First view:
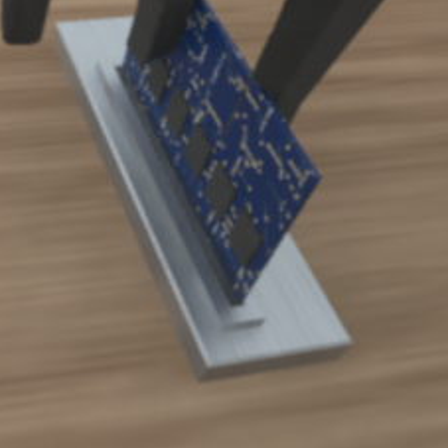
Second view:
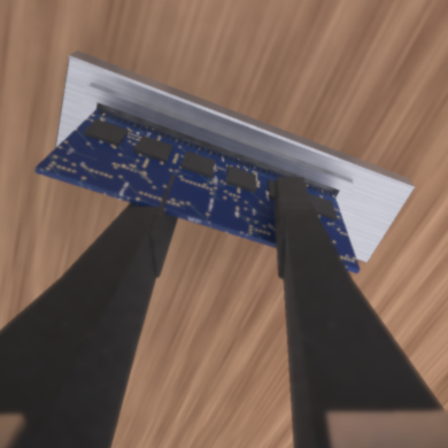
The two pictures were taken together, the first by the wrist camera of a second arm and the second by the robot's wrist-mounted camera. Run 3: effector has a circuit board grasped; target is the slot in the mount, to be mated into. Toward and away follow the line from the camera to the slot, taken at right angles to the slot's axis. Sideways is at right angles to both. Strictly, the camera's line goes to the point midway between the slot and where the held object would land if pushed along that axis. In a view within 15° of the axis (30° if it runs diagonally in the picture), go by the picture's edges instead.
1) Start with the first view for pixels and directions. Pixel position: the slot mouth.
(171, 171)
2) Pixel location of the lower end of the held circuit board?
(175, 170)
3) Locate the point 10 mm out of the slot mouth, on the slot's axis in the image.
(181, 146)
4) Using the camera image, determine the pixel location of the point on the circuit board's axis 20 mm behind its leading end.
(196, 119)
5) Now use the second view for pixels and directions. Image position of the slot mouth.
(225, 154)
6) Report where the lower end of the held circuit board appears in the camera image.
(222, 155)
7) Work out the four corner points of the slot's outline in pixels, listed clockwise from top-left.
(97, 102), (340, 190), (335, 198), (95, 113)
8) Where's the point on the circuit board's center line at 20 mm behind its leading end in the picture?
(218, 181)
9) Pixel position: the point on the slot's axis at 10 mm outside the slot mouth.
(223, 165)
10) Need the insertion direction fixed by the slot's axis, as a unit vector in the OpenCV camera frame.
[-0.04, -0.53, 0.85]
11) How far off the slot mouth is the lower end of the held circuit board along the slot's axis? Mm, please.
1 mm
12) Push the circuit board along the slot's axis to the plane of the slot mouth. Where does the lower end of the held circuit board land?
(223, 154)
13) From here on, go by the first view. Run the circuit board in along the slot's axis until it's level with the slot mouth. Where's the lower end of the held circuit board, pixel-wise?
(174, 172)
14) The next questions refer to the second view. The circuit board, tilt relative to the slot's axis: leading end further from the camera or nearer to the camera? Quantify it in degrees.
0.0°
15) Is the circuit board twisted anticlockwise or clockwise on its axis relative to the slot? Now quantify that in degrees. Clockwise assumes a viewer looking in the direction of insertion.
0.0°
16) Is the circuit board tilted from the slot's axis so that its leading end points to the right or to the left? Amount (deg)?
Left, 0.3°
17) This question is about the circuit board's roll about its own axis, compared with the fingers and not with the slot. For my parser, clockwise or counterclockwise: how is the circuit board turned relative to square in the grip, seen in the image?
clockwise
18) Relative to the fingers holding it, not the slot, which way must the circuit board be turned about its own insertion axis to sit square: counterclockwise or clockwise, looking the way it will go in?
Counterclockwise
